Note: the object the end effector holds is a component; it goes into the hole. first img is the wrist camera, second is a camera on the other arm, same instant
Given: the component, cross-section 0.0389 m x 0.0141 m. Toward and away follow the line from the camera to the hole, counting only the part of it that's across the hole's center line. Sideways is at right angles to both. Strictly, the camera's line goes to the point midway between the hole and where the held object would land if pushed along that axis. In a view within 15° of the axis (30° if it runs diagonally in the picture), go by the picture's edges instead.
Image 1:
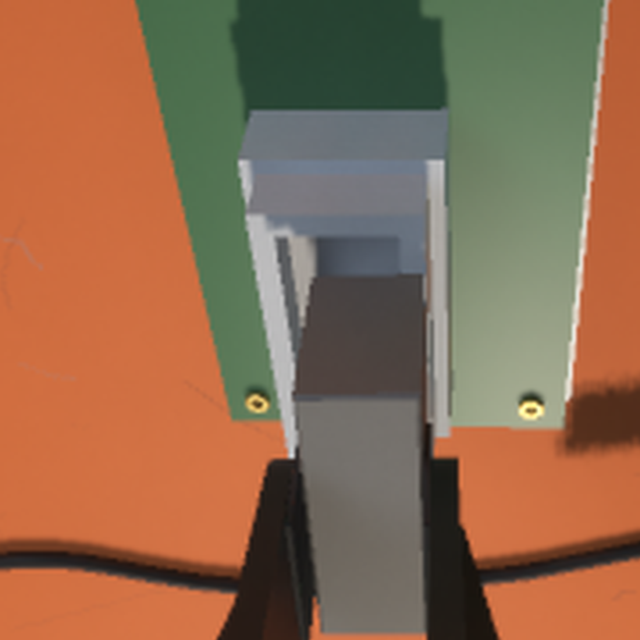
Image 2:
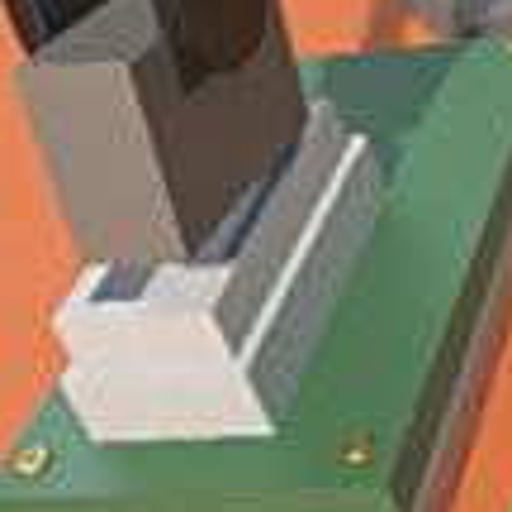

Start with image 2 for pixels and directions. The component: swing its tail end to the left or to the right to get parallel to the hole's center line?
Left

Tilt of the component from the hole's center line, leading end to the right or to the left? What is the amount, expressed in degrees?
8° left

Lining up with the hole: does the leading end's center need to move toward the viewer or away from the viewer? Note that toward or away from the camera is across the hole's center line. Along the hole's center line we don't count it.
Away

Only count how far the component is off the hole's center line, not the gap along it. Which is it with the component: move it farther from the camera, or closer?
Move it farther from the camera, 5 mm.

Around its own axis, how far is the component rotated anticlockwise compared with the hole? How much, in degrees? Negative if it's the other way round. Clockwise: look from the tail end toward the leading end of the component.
0

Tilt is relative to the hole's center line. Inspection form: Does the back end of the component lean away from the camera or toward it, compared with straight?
The back end leans 6° away from the camera.

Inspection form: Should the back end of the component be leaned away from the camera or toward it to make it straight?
The back end should be leaned 6° toward the camera.
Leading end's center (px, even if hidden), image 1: (376, 398)
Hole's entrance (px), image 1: (348, 355)
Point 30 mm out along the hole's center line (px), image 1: (322, 530)
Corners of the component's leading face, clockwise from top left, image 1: (316, 277), (421, 275), (427, 502), (338, 503)
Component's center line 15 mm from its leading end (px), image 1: (370, 470)
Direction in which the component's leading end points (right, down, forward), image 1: [0.06, -0.67, 0.74]
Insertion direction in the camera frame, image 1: [0.10, -0.78, 0.62]
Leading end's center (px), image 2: (206, 189)
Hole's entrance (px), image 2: (203, 200)
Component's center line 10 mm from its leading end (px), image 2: (185, 119)
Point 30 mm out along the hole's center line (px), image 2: (110, 6)
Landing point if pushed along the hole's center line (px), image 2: (218, 216)
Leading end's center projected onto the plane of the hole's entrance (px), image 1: (379, 375)

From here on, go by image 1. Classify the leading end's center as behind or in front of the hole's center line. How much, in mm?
3 mm behind
